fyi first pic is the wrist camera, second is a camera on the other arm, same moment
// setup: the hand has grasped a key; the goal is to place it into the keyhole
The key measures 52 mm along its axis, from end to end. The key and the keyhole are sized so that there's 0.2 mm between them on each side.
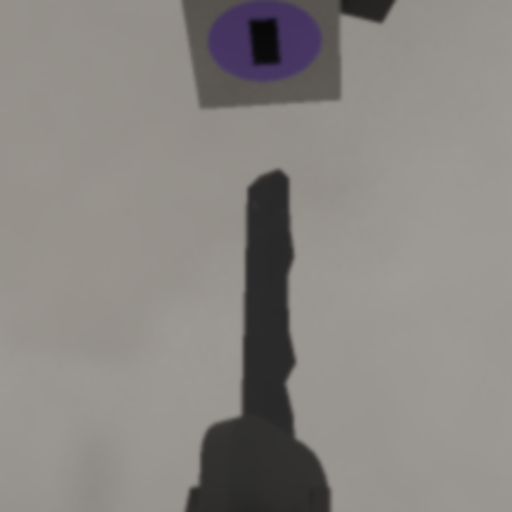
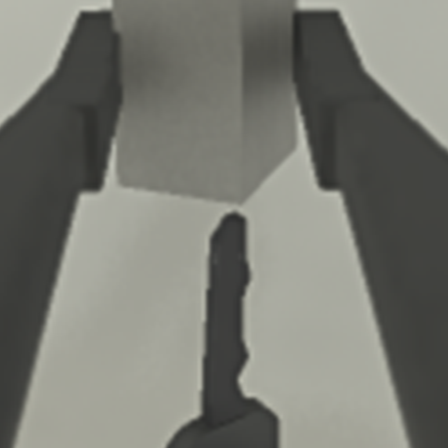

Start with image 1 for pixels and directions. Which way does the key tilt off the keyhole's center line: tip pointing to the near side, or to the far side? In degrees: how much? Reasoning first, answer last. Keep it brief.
Tip at [274, 176]
30 mm back along its center line: [269, 412]
If it were straight, that would be at [290, 406]
The difference has a component of 4.9 px to the far side
At about 4.11 px/mm, that's 4.9 / 4.11 = 1.2 mm
Its rear end leans asin(1.2 / 30) = 2° that way, so its tip points to the near side
Final answer: near side, 2°
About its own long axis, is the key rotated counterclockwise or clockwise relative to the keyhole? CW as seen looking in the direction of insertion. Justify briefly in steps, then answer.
Across its tip, its midline runs from [264, 179] to [284, 172]
Matched to the keyhole, that would run from [262, 176] to [286, 176]
So it's rolled about 31° counterclockwise
Final answer: counterclockwise
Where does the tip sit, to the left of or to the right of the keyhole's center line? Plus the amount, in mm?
0.0 mm
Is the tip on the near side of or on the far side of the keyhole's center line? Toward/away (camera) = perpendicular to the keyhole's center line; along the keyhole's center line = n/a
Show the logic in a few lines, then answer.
Image 1: tip at [274, 176], keyhole at [264, 42]
Image 2: tip at [235, 216], keyhole at [210, 165]
Let g be the gap along the axis, d the offset away from image 1's camera, and s the offset to the right in image 1
s ≈ 0.0 mm
In image 1 it looks 14.5 mm out along the axis: 0.75 g + 0.66 d = 14.5
In image 2 it looks 7.2 mm out along the axis: 0.93 g - 0.34 d + 0.14 s = 7.2
Solving: g = 11.1 mm, d = 9.3 mm
Final answer: far side
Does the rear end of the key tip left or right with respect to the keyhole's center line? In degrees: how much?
left, 4°
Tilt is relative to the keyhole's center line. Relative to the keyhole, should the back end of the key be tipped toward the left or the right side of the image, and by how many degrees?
Toward the right side, 4 degrees
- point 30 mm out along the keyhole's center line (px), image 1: [280, 272]
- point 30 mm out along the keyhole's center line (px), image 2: [212, 371]
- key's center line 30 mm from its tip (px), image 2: [225, 400]
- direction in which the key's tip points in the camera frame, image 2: [0.06, -0.97, -0.25]
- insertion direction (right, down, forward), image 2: [0.00, -0.98, -0.18]
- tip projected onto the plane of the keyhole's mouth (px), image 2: [235, 142]
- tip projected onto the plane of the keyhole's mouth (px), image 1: [268, 97]
